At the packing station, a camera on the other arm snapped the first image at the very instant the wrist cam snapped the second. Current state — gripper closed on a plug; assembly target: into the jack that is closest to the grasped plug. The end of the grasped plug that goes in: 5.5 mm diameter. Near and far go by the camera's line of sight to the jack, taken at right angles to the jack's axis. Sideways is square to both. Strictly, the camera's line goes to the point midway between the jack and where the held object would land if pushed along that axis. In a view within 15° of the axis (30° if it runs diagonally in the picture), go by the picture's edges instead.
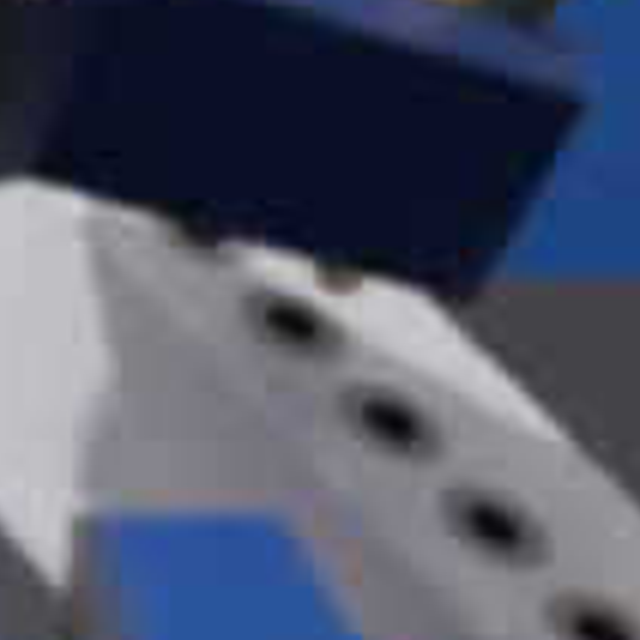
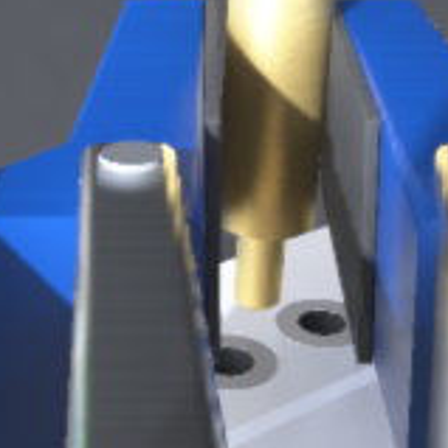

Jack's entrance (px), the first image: (293, 323)
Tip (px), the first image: (332, 283)
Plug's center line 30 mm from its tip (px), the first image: (469, 32)
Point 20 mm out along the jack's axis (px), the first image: (380, 162)
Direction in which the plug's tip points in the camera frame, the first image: [-0.31, 0.69, 0.65]
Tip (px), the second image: (256, 302)
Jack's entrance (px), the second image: (228, 361)
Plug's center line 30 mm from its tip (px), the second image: (277, 59)
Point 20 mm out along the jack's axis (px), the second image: (233, 205)
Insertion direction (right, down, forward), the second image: [-0.03, 0.96, 0.28]
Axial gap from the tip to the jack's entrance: 7.6 mm
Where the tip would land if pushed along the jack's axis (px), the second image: (254, 359)
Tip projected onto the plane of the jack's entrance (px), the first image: (300, 343)
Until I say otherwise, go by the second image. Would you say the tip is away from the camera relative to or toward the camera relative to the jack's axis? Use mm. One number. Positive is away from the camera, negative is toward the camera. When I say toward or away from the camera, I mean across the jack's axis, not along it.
0.6
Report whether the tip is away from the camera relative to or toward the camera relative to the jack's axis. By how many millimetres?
Away, 0.6 mm
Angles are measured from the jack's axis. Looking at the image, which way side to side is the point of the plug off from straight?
Left
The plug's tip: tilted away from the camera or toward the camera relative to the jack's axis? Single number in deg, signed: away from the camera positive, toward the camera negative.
1
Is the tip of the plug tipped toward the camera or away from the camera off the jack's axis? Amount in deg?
Away, 1°
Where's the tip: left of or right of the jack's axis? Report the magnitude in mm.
Right, 3.0 mm
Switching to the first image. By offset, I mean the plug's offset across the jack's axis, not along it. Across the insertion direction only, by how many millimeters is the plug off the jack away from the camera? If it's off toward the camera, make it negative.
-2.6 mm
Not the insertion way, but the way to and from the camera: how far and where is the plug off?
2.6 mm too close to the camera
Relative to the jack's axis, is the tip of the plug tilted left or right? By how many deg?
0°
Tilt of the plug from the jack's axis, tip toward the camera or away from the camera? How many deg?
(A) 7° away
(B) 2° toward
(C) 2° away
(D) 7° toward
C
